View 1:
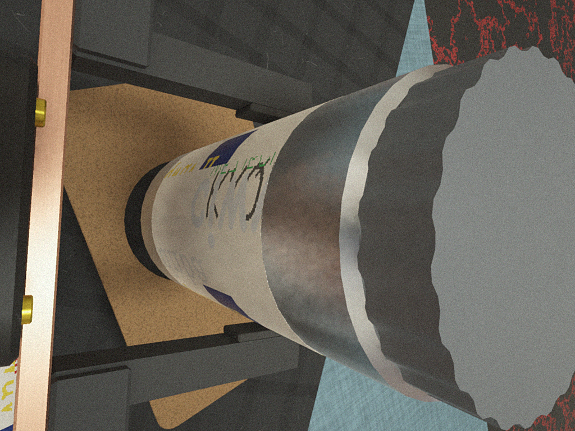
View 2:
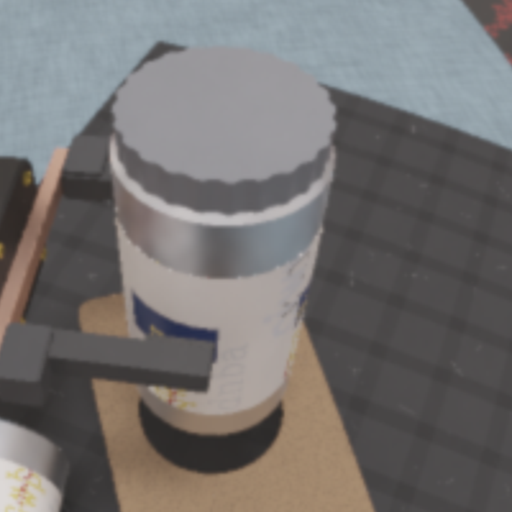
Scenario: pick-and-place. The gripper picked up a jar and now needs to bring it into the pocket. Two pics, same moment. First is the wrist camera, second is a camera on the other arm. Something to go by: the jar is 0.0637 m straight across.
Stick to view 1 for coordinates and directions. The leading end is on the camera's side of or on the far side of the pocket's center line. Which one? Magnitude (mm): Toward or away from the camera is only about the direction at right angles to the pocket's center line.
camera's side, 1.0 mm
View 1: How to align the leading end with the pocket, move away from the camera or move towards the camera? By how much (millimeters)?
away, 1.0 mm
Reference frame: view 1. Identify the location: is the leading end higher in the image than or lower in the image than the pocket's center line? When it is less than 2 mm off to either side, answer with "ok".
ok
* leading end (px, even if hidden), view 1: (212, 219)
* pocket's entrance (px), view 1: (189, 220)
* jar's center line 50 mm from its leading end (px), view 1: (270, 222)
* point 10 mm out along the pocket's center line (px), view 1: (196, 220)
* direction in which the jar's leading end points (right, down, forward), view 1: [-0.57, -0.01, 0.82]
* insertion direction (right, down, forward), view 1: [-0.57, -0.01, 0.82]
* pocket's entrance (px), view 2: (211, 408)
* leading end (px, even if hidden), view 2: (211, 367)
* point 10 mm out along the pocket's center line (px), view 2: (211, 396)
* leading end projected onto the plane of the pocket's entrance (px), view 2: (209, 405)
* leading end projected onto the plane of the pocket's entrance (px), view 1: (187, 218)
